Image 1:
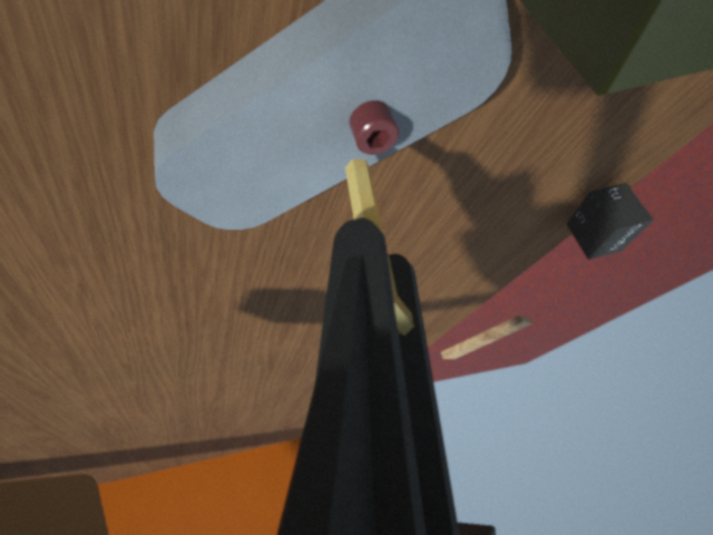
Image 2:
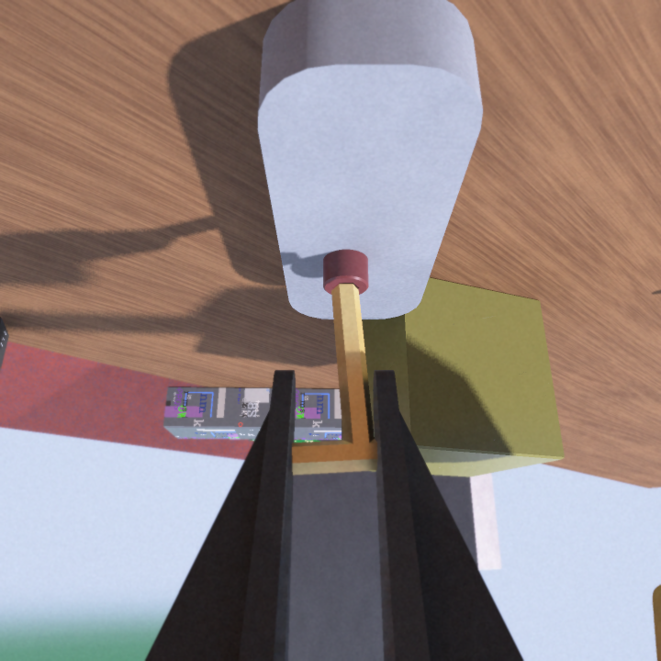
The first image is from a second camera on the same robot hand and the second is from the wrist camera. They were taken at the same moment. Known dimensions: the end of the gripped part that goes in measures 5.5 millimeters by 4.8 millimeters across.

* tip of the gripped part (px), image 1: (357, 166)
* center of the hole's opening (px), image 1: (378, 139)
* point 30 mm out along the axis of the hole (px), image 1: (422, 252)
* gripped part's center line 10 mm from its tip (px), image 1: (363, 200)
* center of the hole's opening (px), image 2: (345, 288)
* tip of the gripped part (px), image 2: (344, 289)
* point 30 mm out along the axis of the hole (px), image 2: (347, 425)
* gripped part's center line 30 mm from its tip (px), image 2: (358, 433)
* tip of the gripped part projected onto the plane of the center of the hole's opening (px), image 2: (344, 273)
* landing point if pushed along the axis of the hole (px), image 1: (353, 154)
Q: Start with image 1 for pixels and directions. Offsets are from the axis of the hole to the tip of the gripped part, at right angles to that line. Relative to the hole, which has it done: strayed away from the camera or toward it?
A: away
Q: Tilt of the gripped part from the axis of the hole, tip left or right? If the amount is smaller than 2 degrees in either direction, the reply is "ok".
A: right
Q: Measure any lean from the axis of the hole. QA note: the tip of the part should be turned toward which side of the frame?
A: Left
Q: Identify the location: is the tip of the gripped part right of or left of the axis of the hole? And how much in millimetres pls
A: left, 6.4 mm
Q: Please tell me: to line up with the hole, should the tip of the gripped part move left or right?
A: right
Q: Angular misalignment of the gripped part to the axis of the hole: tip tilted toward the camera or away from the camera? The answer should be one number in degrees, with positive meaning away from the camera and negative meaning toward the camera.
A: 3
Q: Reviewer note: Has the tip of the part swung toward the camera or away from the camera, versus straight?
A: The tip has swung 3° away from the camera.
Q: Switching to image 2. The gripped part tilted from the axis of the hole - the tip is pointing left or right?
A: left
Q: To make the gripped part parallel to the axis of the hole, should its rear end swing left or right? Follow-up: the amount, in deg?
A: left, 4 degrees
